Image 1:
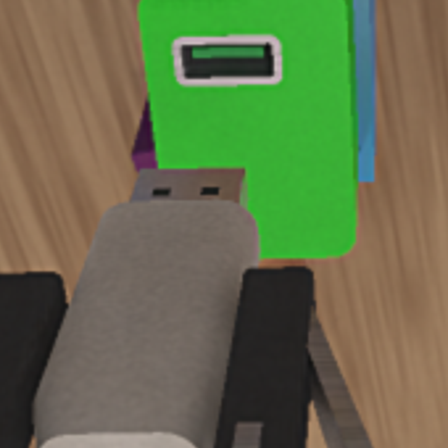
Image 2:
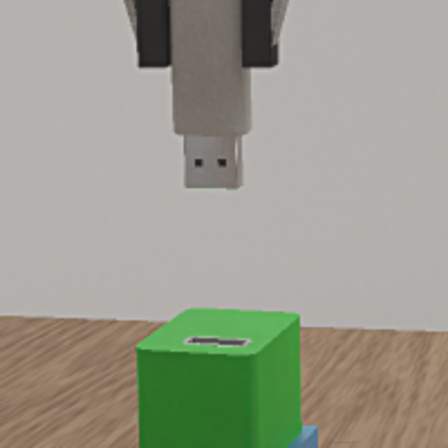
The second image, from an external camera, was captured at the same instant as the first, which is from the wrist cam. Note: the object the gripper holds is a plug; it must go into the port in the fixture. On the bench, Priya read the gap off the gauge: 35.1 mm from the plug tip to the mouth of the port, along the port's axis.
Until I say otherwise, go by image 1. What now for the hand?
It's lined up and straight, so guide it straight in.
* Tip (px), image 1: (194, 184)
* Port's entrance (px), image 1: (227, 60)
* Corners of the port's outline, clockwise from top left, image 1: (179, 44), (272, 42), (275, 76), (183, 78)
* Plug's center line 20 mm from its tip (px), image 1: (170, 280)
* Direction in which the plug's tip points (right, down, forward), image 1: [-0.01, -0.53, 0.85]
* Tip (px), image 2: (214, 186)
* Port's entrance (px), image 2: (217, 341)
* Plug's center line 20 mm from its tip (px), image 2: (211, 96)
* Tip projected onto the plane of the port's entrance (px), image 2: (218, 341)
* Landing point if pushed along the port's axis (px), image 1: (226, 60)
